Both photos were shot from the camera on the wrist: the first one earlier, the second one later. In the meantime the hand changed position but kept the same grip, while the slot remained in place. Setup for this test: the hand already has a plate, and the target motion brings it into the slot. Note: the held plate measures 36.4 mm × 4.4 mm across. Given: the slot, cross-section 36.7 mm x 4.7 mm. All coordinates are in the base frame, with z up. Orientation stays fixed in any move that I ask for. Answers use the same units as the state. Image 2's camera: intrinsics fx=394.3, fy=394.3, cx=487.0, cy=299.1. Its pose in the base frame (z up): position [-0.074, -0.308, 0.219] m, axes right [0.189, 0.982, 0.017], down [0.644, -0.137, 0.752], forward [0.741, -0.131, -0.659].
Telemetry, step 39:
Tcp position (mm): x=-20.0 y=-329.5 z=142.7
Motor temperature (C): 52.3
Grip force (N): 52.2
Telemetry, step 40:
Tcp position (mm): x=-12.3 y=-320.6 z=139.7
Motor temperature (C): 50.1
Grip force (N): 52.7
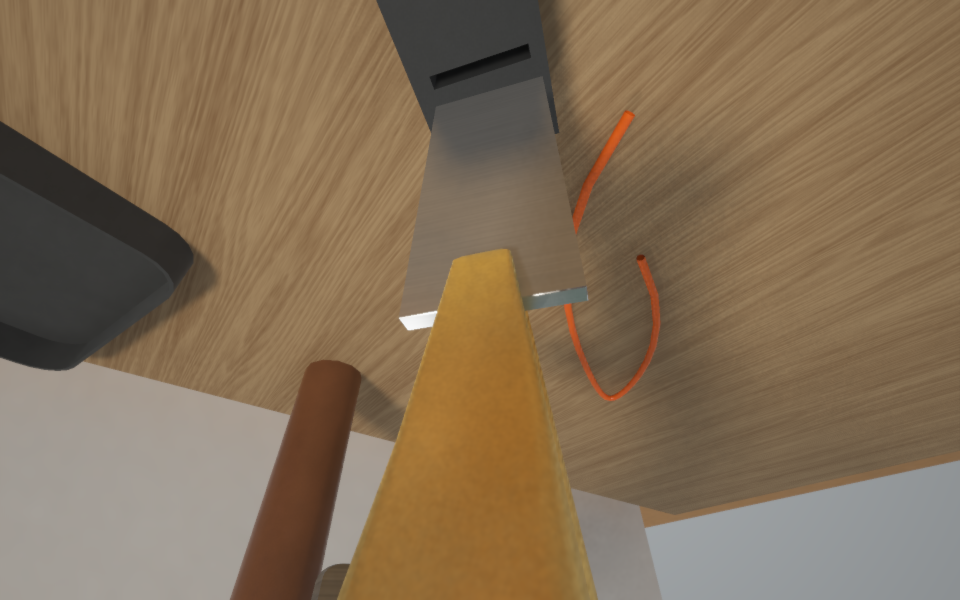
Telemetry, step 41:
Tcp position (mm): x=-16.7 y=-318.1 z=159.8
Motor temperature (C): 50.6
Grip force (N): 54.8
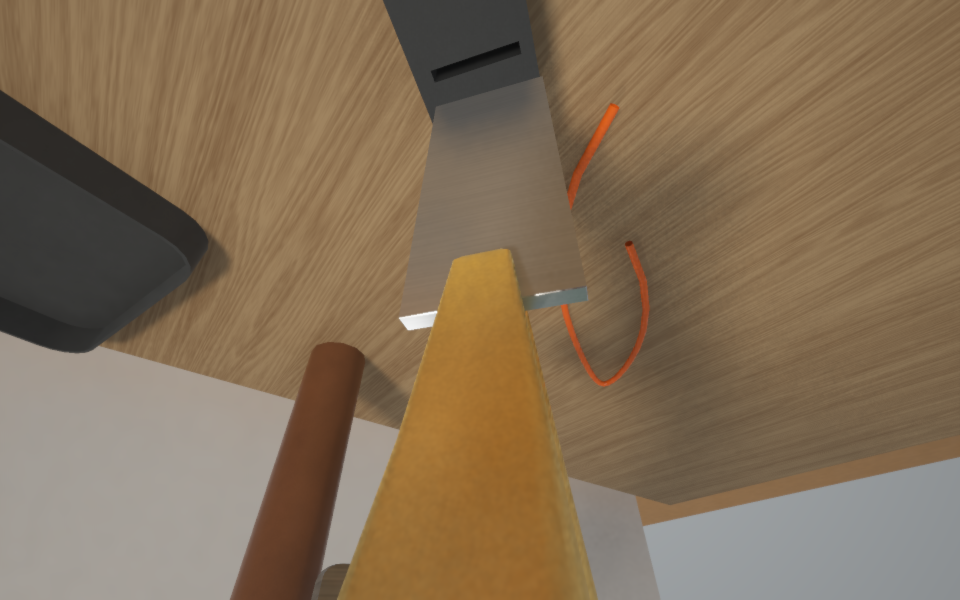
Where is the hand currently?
x=-16.7 y=-318.1 z=159.8

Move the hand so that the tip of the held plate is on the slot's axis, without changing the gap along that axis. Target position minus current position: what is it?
x=0.6 y=-5.0 z=0.0

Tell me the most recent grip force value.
54.8 N
